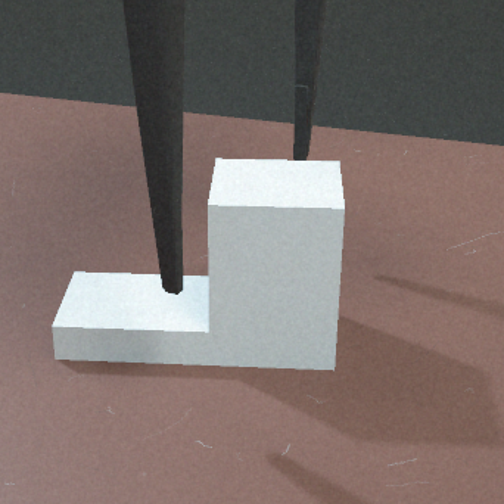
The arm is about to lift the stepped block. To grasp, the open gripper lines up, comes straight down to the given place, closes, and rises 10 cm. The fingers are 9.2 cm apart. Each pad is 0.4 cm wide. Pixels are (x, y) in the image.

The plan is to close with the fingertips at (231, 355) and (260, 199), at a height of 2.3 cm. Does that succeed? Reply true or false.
true
